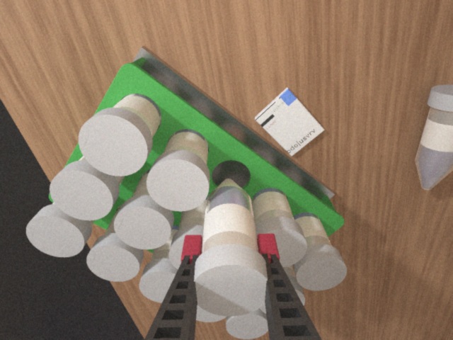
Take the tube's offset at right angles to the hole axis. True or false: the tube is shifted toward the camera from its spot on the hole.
True

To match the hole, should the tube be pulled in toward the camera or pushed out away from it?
Pushed out

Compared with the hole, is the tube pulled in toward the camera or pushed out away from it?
Pulled in

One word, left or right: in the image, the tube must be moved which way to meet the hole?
right

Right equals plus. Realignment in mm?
2.0 mm
